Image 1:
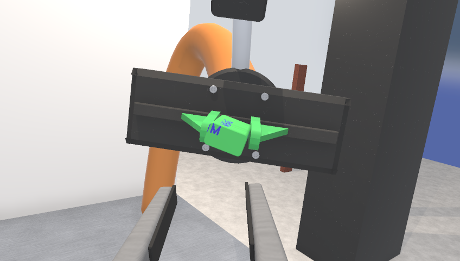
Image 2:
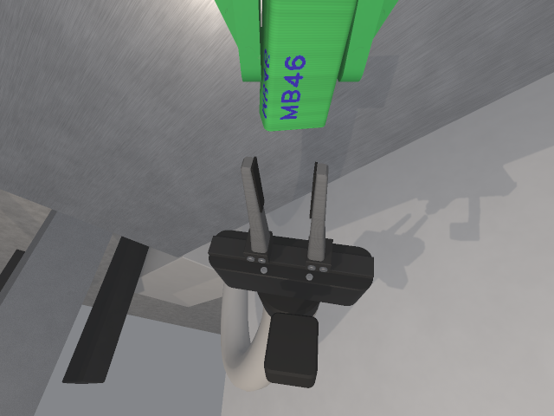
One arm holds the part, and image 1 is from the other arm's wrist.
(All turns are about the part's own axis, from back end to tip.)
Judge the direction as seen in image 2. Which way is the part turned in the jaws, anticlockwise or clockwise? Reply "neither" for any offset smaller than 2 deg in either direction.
anticlockwise
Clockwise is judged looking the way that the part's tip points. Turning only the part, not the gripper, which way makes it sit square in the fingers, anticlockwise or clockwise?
clockwise
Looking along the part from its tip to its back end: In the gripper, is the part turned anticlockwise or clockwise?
clockwise
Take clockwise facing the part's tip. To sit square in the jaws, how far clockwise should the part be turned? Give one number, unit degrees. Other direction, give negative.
-12
